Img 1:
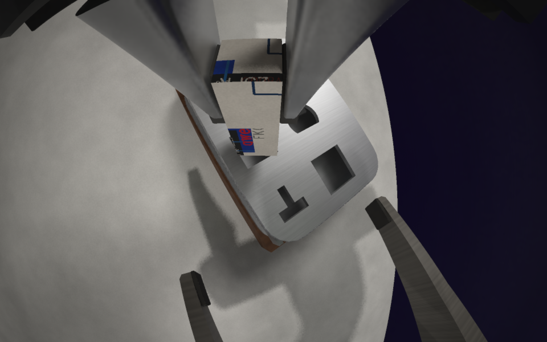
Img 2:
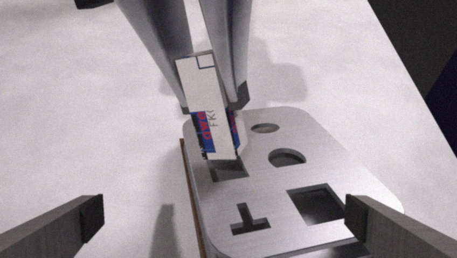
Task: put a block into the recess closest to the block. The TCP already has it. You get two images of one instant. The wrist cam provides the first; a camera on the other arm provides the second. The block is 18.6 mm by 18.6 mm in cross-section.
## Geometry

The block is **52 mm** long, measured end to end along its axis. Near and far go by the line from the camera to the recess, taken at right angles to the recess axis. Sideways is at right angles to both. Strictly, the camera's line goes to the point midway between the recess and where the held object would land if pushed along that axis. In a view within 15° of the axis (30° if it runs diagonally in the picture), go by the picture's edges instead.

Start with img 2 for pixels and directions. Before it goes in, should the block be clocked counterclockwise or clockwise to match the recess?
counterclockwise

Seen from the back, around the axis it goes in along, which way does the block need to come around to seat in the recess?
Counterclockwise

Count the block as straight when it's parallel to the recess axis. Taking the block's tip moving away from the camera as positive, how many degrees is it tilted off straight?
-10°

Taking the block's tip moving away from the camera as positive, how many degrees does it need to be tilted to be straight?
10°

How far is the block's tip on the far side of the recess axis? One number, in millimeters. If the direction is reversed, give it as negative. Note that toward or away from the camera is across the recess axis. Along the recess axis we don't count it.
-1

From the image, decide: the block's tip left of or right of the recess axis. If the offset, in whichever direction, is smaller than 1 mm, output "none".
none

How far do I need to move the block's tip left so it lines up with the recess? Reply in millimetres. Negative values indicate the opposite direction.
-1

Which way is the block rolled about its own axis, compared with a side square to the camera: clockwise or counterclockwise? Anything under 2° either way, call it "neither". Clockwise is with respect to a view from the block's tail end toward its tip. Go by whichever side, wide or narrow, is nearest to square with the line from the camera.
Clockwise

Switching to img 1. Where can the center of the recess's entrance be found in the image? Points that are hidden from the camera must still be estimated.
[253, 144]

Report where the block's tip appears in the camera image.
[258, 137]

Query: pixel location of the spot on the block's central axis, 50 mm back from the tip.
[249, 61]

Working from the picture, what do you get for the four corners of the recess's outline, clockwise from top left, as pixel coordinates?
[228, 137], [259, 122], [278, 151], [247, 169]

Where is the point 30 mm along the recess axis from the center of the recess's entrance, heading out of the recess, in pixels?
[268, 121]

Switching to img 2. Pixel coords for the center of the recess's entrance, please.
[227, 168]

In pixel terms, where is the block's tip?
[226, 150]

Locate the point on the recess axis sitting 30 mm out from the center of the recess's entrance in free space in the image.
[227, 120]

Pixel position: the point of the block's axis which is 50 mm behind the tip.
[202, 56]

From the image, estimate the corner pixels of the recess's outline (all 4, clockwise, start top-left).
[205, 160], [239, 155], [249, 176], [213, 182]

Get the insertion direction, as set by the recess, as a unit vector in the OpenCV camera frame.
[-0.01, 0.86, 0.52]

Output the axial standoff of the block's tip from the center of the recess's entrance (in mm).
12 mm

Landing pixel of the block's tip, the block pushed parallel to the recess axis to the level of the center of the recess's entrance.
[226, 168]

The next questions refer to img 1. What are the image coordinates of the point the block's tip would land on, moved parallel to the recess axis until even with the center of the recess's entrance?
[253, 145]
